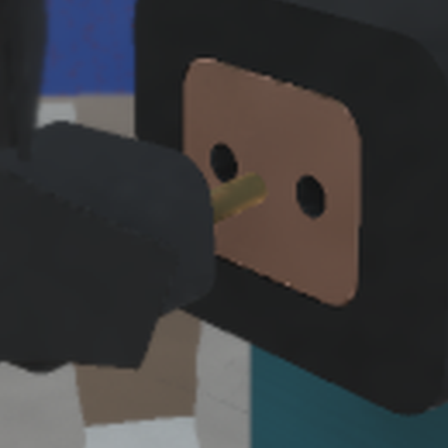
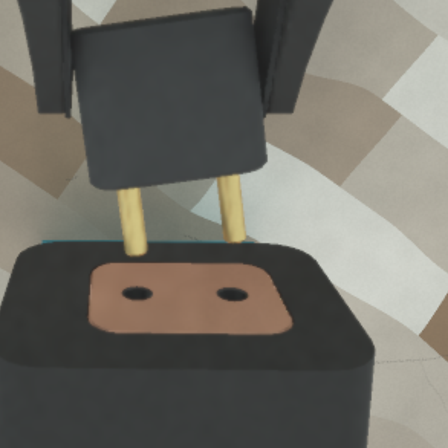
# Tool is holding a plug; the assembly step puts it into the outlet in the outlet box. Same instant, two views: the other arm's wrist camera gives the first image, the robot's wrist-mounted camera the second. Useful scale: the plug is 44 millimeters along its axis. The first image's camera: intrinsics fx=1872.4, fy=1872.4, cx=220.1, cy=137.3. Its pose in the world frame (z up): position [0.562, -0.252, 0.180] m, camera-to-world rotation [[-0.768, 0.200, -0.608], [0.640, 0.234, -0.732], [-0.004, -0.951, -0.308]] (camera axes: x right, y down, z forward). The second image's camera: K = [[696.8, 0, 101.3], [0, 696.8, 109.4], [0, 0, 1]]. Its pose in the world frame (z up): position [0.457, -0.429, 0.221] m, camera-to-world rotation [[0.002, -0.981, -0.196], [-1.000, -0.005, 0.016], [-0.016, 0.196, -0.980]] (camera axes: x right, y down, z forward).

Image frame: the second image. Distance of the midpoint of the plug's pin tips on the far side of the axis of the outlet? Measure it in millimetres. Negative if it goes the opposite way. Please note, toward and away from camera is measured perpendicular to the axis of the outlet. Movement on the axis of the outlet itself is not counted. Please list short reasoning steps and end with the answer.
The second image: tip at x=185, y=246, outlet at x=184, y=293
The first image: tip at x=205, y=172, outlet at x=266, y=179
Let g be the gap along the axis, d the offset away from the second image's camera, and s the offset to the right in the second image
s ≈ 0.0 mm
In the second image it looks 8.7 mm out along the axis: 0.9 g + 0.44 d = 8.7
In the first image it looks -3.2 mm across the axis (down is positive): 0.85 d - 0.52 s = -3.2
Solving: g = 11.5 mm, d = -3.8 mm
Final answer: -3.8
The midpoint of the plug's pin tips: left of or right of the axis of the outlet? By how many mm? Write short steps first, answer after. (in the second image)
Tip at x=185, y=246, outlet at x=184, y=293
Gap along the axis ≈ 11.5 mm
Pushed straight in, it lands at x=184, y=302
Its miss has a component of 0.1 px left
Scale that way ≈ 5.1 px/mm
Offset = 0.1 / 5.1 = 0.0 mm
Final answer: 0.0 mm
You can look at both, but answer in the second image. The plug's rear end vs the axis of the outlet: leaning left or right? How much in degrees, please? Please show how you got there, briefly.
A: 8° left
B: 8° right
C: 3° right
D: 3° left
Tip at x=185, y=246
30 mm back along its center line: x=166, y=92
If it were straight, that would be at x=190, y=92
The difference has a component of 23.4 px left
At about 5.45 px/mm, that's 23.4 / 5.45 = 4.3 mm
Its rear end leans asin(4.3 / 30) = 8° that way, so its tip points right
Final answer: A
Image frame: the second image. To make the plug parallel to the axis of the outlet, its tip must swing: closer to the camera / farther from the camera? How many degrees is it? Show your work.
Tip at x=185, y=246
30 mm back along its center line: x=166, y=92
If it were straight, that would be at x=190, y=92
The difference has a component of 1.0 px farther from the camera
At about 0.93 px/mm, that's 1.0 / 0.93 = 1.1 mm
Its rear end leans asin(1.1 / 30) = 2° that way, so its tip points closer to the camera
Final answer: farther, 2°
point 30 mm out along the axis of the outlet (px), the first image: x=97, y=227
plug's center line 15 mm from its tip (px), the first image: x=130, y=205
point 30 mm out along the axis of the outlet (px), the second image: x=188, y=148
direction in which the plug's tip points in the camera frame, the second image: [0.14, 0.98, 0.14]
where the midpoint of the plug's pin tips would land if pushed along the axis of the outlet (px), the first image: x=268, y=155
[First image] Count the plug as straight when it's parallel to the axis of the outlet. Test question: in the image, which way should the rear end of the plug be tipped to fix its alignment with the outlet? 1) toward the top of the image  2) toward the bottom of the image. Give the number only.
1
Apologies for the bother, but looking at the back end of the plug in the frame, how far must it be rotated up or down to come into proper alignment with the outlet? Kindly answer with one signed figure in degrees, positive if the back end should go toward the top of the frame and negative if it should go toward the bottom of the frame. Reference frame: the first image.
+6°
